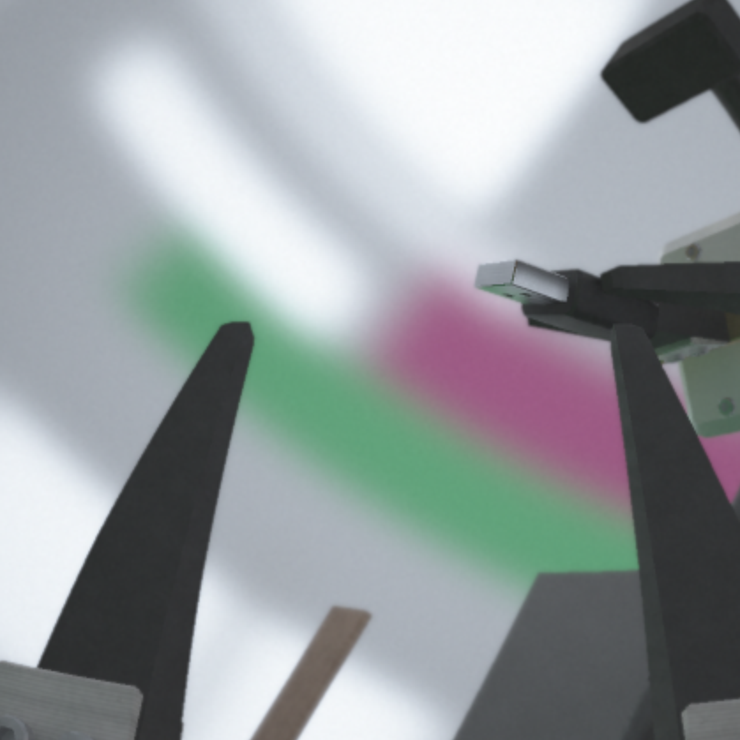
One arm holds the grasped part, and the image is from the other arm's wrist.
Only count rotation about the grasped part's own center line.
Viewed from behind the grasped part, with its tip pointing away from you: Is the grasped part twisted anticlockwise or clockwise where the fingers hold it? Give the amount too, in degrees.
anticlockwise, 17 degrees
